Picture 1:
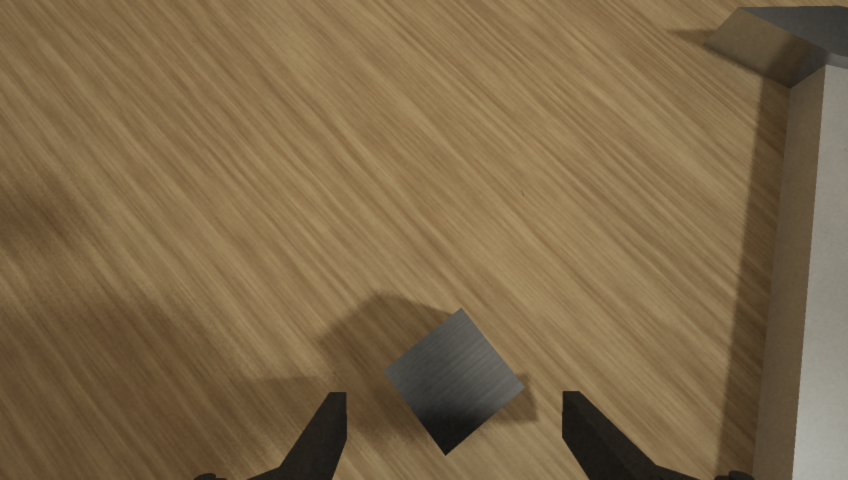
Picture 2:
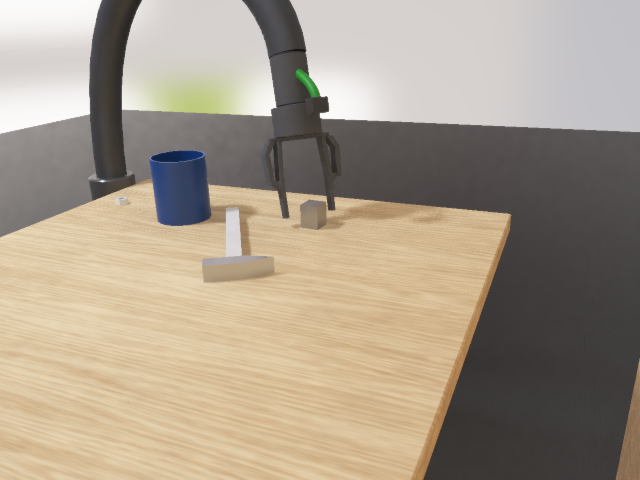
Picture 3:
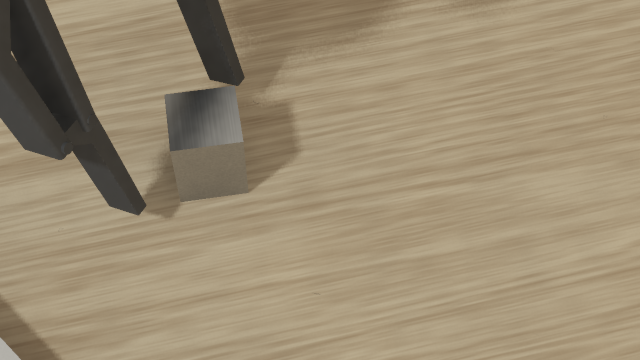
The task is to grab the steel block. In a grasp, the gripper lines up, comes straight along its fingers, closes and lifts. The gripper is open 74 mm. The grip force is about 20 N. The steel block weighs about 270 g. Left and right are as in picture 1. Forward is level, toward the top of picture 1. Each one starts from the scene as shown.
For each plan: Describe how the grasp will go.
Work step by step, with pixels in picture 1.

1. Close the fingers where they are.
Open fingertips: (346, 415) and (562, 414)
Their height above the table: 16 mm
Way in: clear.
The fingers overlap it by 23 mm from their tips.
They meet a corner or a slope.
That's too steep for friction to hold.
Answer: It slips out as the fingers close.

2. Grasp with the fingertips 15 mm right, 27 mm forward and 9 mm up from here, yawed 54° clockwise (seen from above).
Open fingertips: (435, 247) and (571, 430)
Their height above the table: 25 mm
Way in: clear.
The fingers overlap it by 16 mm from their tips.
Width at the pads: 29 mm
Once gripped, the pads press on it head-on.
Weight: about 270 g
Center of mass: (450, 374)
The pads can hold that.
Answer: It's held firmly, and lifts cleanly.

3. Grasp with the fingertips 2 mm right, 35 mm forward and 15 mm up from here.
Open fingertips: (348, 311) and (574, 310)
Their height above the table: 31 mm
Way in: clear.
The fingers overlap it by 10 mm from their tips.
They meet a corner or a slope.
That's too steep for friction to hold.
Answer: It slips out as the fingers close.

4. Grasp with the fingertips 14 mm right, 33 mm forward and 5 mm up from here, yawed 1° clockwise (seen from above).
Open fingertips: (387, 315) and (599, 318)
Their height above the table: 21 mm
Way in: clear.
The fingers overlap it by 19 mm from their tips.
They meet a corner or a slope.
That's too steep for friction to hold.
Answer: It slips out as the fingers close.
